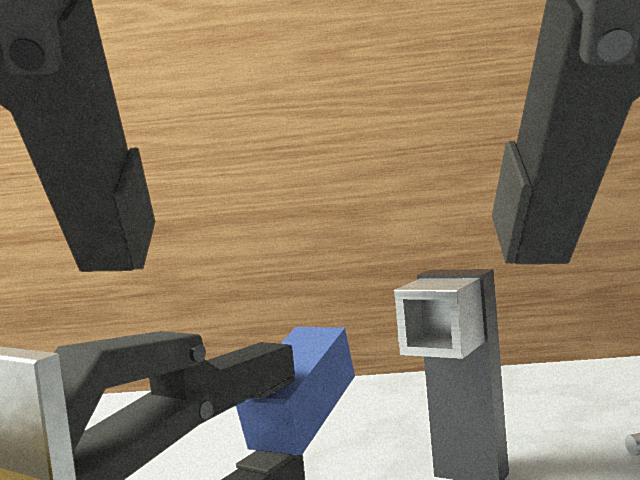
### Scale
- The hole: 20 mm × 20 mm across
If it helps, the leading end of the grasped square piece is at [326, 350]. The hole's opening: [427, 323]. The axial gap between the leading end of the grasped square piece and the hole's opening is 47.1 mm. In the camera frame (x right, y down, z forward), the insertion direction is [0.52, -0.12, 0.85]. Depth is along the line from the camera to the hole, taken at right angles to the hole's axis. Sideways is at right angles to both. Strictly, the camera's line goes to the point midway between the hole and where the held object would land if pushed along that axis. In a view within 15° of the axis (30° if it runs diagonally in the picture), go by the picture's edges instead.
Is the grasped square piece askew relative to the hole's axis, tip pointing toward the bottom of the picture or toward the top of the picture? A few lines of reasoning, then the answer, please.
Tip at [326, 350]
30 mm back along its center line: [290, 395]
If it were straight, that would be at [279, 374]
The difference has a component of 24.3 px toward the bottom of the picture
At about 3.09 px/mm, that's 24.3 / 3.09 = 7.9 mm
Its back end leans asin(7.9 / 30) = 15° that way, so its tip points toward the top of the picture
=> Up

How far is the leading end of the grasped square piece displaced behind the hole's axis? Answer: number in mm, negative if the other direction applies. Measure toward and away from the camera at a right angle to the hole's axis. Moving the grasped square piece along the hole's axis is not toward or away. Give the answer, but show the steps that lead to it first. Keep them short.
Tip at [326, 350], hole at [427, 323]
Gap along the axis ≈ 47.1 mm
Pushed straight in, it lands at [383, 320]
Its miss has a component of 36.8 px away from the viewer
Scale that way ≈ 2.13 px/mm
Offset = 36.8 / 2.13 = 17.3 mm
=> 17.3

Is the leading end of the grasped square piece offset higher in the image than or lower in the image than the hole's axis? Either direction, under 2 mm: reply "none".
Higher
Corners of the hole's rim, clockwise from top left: [402, 299], [448, 299], [452, 349], [407, 346]
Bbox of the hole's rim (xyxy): [402, 299, 452, 349]
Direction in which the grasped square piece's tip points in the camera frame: [0.39, -0.36, 0.85]
